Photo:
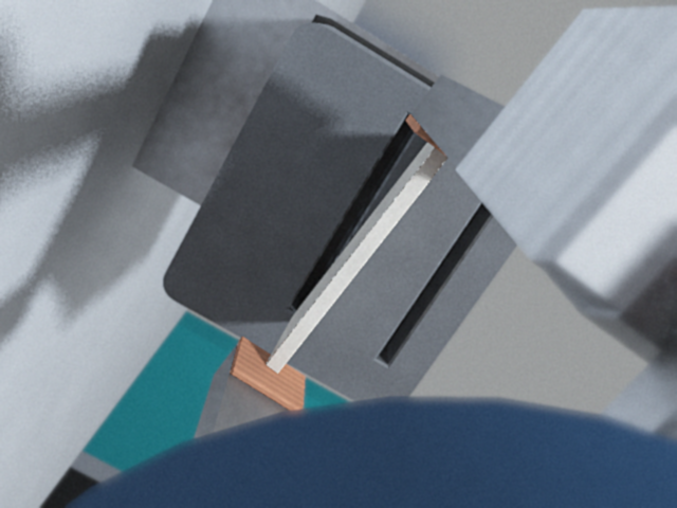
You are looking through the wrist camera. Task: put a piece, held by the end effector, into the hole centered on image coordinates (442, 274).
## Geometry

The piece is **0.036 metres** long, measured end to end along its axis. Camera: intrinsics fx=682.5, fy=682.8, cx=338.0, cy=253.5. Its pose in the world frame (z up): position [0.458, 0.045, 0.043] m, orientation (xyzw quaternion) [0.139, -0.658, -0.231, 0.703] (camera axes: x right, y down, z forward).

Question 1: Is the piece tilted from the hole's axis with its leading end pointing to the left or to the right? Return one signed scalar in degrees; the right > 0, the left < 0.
2

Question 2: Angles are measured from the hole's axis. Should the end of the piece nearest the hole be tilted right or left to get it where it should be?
left

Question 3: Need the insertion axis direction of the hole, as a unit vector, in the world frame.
[-0.98, -0.19, 0.00]

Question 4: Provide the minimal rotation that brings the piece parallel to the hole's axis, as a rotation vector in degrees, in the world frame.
[1, -4, 2]

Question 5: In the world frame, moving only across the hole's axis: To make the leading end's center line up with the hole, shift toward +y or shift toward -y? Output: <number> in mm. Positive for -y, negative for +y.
0.8

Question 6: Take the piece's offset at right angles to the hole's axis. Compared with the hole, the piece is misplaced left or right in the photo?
Left

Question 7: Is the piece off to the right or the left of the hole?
It's off to the left.

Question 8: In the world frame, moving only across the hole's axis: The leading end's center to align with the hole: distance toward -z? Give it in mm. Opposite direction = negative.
-24.7

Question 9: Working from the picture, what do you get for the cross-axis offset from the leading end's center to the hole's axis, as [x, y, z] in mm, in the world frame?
[0.2, -0.8, 24.7]

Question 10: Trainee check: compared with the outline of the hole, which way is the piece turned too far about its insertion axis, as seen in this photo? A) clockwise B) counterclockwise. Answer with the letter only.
A

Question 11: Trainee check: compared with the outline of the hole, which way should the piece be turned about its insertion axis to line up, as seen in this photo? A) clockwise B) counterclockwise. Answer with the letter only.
B

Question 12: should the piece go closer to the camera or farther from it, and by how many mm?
farther from the camera, 13.7 mm

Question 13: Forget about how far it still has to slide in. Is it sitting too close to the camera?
Yes

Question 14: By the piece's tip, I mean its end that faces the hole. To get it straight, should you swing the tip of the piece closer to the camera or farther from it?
closer

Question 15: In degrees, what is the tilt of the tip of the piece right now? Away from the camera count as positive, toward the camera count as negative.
+4°
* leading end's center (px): (364, 233)
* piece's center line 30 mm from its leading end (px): (354, 260)
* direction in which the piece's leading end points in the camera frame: [0.12, -0.23, 0.97]
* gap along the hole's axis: 1.3 mm
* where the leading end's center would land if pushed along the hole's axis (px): (365, 232)
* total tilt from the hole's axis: 5°
